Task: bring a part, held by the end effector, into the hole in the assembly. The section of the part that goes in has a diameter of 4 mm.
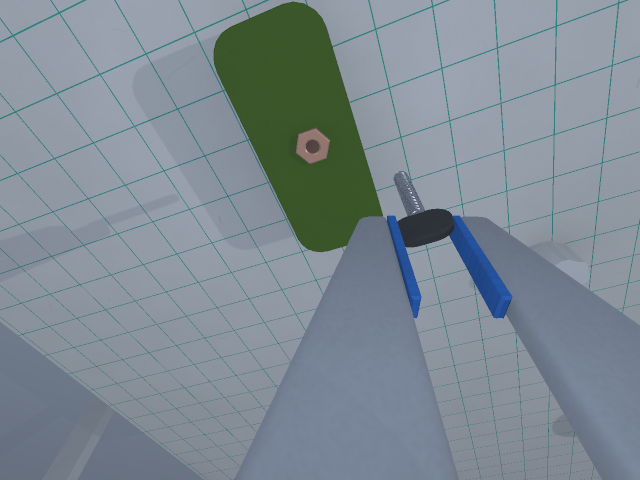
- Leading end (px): x=400, y=177
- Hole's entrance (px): x=312, y=147
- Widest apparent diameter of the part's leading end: 15 px
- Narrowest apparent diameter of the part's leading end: 13 px
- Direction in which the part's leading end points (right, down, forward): [0.00, -0.55, 0.84]
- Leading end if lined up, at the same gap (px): x=309, y=178
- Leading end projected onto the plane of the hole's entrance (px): x=386, y=146
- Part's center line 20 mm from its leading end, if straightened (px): x=417, y=214
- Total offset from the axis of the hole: 24.5 mm
